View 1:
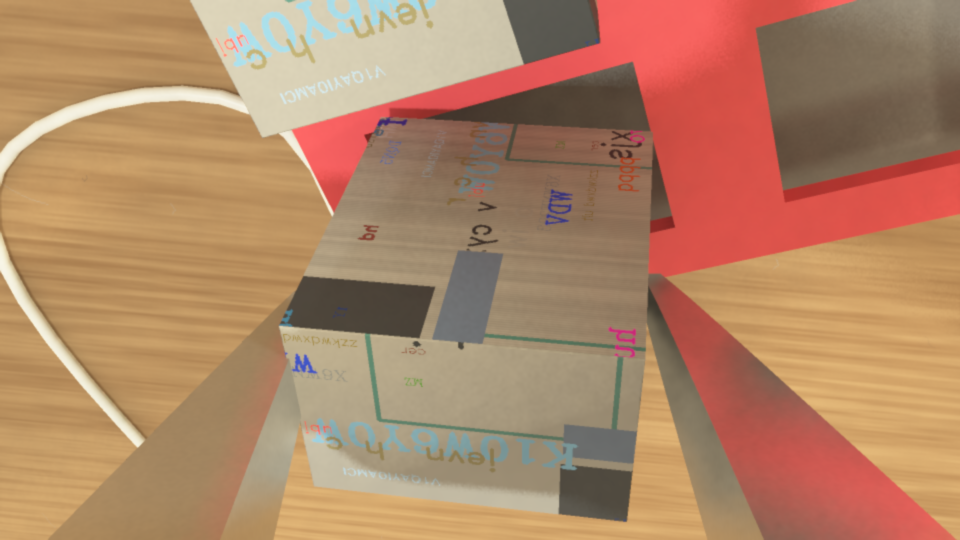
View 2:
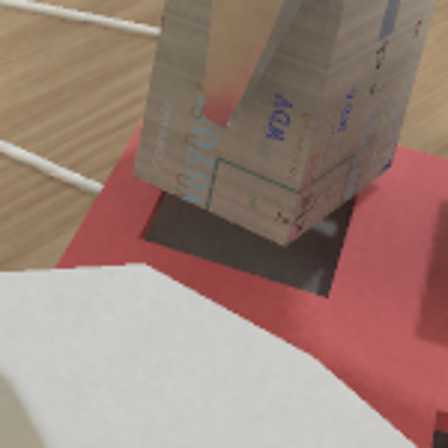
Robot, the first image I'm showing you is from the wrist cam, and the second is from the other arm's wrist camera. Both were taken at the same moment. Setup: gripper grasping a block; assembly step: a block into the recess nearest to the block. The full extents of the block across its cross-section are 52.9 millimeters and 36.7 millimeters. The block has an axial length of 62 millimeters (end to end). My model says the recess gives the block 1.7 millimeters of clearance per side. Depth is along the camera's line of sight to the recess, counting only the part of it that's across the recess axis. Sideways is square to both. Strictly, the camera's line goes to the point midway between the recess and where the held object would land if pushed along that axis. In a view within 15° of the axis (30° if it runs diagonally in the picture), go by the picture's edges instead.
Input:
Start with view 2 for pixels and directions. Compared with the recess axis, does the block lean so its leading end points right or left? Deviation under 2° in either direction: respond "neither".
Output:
neither
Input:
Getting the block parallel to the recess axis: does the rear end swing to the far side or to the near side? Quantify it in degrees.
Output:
6° to the near side
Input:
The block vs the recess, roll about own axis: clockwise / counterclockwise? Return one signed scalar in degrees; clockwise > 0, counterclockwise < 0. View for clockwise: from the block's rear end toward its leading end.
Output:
17
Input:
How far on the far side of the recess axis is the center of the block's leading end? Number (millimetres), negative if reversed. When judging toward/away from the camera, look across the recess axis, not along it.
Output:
2
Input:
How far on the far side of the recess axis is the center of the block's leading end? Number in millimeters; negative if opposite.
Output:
2
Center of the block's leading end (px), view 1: (514, 202)
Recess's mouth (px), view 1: (522, 182)
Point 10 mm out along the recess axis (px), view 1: (521, 208)
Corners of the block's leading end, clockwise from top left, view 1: (381, 116), (653, 131), (638, 281), (396, 262)
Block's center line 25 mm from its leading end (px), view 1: (497, 278)
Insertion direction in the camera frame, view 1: [0.07, -0.60, 0.80]
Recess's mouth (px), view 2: (256, 201)
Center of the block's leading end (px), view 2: (263, 172)
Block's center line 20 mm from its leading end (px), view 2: (281, 95)
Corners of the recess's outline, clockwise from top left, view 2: (198, 121), (366, 166), (328, 298), (137, 238)
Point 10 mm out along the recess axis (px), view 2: (264, 165)
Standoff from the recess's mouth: 7 mm
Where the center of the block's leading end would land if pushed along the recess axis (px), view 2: (257, 197)
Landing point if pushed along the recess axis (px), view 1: (516, 184)
